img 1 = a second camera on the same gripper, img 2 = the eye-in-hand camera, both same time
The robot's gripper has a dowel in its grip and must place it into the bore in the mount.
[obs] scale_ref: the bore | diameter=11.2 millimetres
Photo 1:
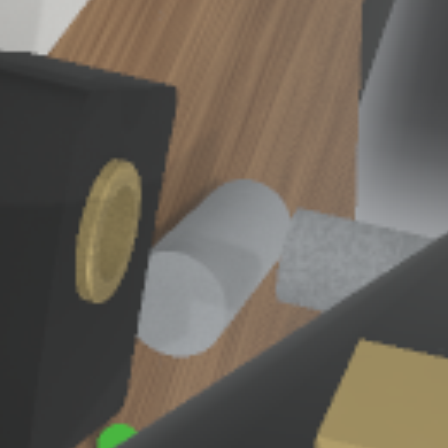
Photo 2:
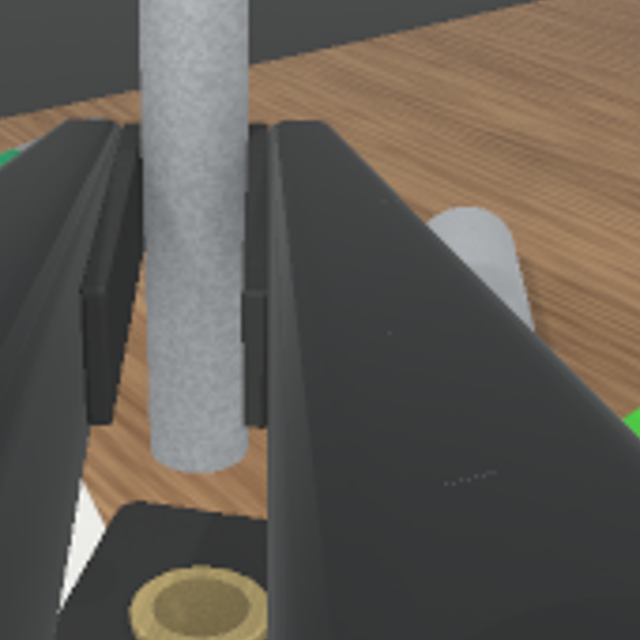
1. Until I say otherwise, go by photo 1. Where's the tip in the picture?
(289, 254)
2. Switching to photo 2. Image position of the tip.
(199, 446)
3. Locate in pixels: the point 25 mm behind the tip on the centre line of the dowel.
(196, 247)
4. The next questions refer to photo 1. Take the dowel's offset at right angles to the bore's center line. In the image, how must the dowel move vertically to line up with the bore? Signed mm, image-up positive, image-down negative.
-2.3 mm
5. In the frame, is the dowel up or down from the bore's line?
It's up from the line in the frame.
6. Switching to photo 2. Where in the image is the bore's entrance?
(201, 606)
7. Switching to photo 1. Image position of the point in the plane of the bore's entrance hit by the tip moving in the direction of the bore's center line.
(133, 216)
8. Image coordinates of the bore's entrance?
(116, 233)
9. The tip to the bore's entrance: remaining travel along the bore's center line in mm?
19.2 mm
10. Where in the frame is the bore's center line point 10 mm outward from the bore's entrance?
(199, 254)
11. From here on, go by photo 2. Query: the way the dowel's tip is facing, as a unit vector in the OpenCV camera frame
[-0.01, 0.97, 0.23]
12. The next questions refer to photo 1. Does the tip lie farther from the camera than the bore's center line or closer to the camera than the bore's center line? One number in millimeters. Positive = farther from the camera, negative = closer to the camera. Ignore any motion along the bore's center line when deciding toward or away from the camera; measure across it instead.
5.0
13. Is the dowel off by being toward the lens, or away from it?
Away from the lens, 5.0 mm.
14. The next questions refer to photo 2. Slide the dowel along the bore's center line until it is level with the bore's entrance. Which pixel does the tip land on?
(201, 578)
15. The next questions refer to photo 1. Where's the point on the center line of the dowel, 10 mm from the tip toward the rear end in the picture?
(374, 274)
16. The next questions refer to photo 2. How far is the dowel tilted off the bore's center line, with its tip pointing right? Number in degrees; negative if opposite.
0
